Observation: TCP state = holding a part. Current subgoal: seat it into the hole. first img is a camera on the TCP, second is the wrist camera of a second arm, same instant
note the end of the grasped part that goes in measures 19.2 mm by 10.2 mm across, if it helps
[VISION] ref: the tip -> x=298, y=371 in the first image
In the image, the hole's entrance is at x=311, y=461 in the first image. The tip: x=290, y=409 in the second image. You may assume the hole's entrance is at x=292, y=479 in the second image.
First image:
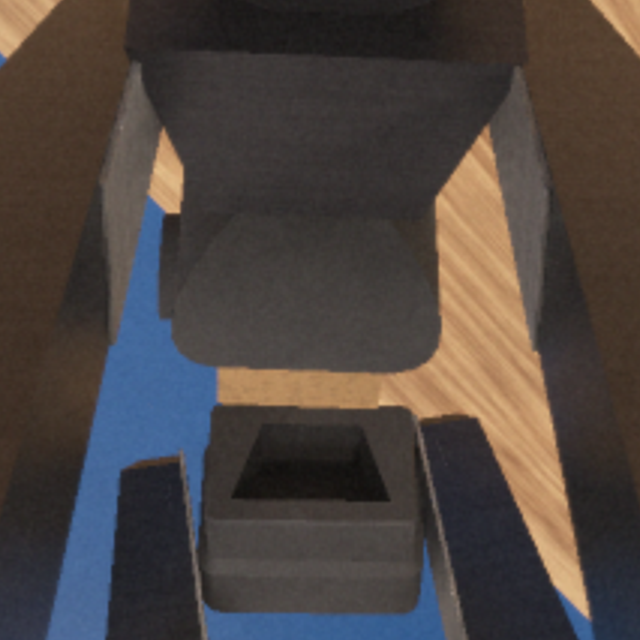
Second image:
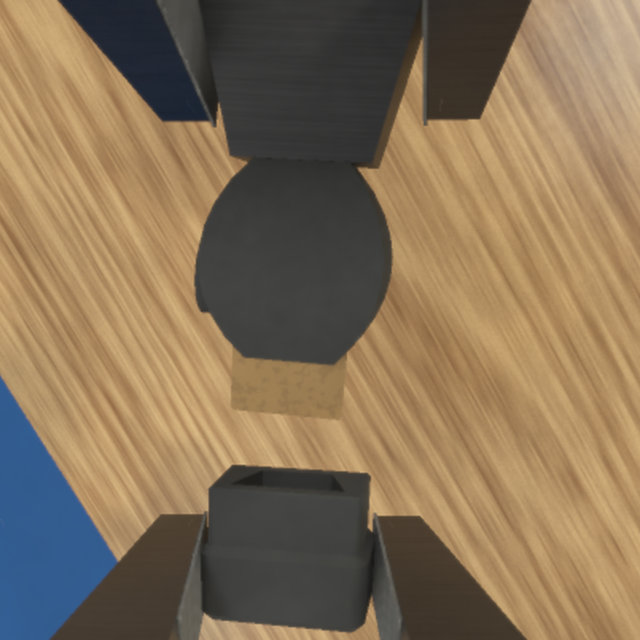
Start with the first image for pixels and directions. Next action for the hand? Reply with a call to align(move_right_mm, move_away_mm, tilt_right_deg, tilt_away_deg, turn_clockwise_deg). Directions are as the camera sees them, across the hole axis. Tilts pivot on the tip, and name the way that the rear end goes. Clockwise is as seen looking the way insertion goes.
align(1.5, -6.3, -3, 0, 0)
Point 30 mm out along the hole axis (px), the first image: x=311, y=327
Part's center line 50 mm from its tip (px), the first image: x=318, y=102
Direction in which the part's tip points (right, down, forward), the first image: [-0.04, 0.65, 0.76]
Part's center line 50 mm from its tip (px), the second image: x=311, y=84
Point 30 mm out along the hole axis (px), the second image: x=295, y=297
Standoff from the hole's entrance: 10.9 mm
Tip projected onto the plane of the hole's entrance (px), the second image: x=289, y=470
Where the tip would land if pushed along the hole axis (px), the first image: x=299, y=417
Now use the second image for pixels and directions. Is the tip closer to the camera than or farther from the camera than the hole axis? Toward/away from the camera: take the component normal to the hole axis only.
Farther
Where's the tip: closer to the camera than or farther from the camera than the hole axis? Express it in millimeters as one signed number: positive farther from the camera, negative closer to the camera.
6.5
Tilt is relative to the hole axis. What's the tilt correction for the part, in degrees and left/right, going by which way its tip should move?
3° right
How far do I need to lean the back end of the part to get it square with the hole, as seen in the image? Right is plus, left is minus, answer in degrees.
-3°
